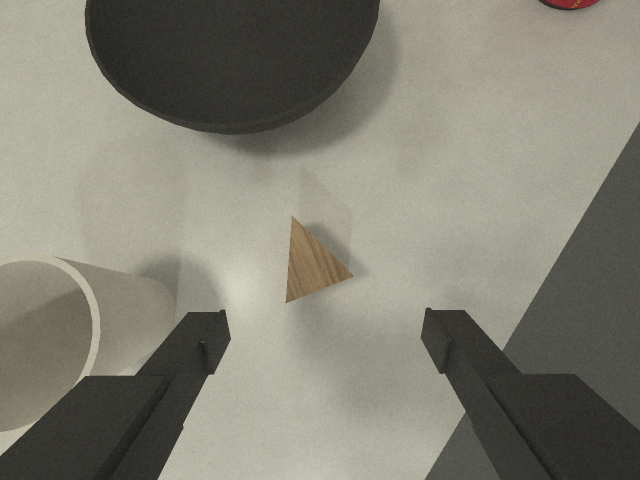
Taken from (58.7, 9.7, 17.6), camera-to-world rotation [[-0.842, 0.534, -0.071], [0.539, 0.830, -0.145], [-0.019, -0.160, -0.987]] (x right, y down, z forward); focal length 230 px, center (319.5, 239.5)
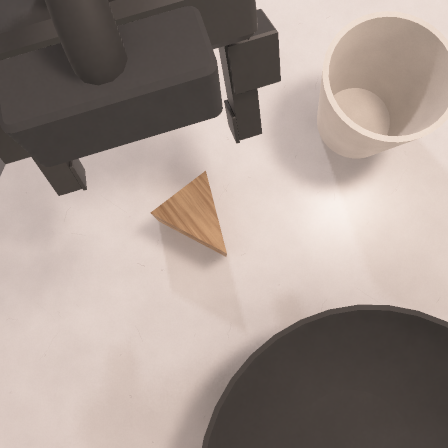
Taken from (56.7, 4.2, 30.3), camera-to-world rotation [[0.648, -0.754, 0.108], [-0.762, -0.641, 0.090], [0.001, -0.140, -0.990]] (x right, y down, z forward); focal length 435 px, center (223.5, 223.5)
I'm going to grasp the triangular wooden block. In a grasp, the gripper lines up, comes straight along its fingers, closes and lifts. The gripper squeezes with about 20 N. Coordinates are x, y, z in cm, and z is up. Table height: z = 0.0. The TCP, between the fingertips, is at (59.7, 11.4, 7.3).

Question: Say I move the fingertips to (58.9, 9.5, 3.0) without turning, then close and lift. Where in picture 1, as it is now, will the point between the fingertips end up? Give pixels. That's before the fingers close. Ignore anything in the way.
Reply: (319, 277)

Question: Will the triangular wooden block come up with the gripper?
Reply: Yes.

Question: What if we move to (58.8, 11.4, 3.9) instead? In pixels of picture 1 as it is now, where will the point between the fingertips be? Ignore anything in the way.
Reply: (338, 303)

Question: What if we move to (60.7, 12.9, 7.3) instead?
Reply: (324, 370)
